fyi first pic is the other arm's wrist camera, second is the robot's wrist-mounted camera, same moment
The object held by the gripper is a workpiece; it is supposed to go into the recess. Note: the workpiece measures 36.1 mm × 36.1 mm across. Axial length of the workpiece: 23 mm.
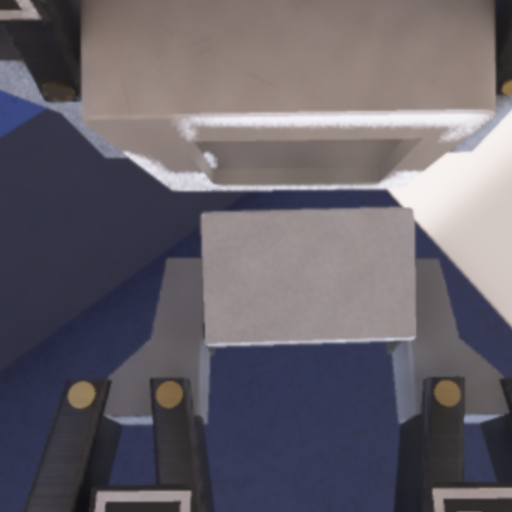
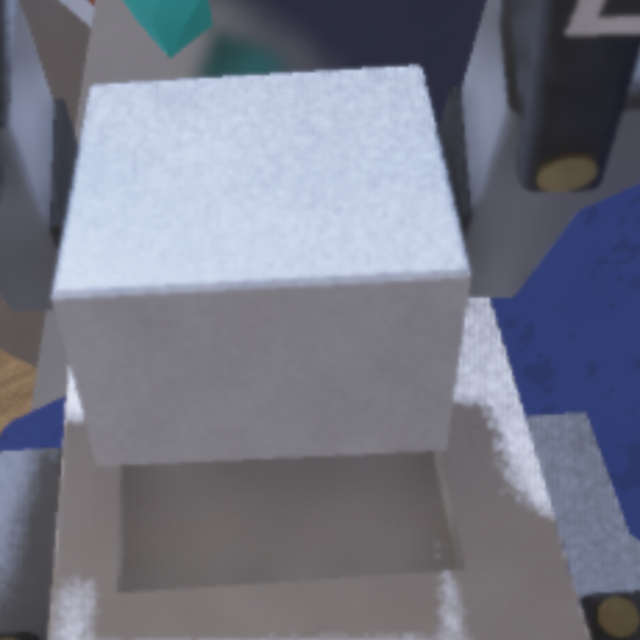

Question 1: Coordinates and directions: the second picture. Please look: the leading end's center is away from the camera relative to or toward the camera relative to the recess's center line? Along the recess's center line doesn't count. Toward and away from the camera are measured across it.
away

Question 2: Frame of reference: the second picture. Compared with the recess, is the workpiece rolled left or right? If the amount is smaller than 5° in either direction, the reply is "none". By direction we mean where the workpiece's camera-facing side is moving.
none

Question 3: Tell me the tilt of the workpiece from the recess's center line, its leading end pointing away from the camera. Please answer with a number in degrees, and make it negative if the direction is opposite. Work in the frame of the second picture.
-2.2
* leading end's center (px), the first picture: (300, 217)
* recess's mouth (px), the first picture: (297, 165)
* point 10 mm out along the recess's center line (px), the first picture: (298, 219)
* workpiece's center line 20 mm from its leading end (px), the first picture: (303, 315)
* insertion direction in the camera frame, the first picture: [-0.01, -1.00, -0.01]
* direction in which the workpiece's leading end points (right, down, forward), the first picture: [-0.03, -1.00, -0.05]
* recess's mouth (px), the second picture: (279, 448)
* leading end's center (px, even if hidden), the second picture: (267, 345)
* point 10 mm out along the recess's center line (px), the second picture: (277, 388)
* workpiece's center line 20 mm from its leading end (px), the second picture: (258, 191)
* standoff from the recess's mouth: 9 mm
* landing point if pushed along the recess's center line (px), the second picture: (269, 397)
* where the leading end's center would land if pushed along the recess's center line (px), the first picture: (300, 174)
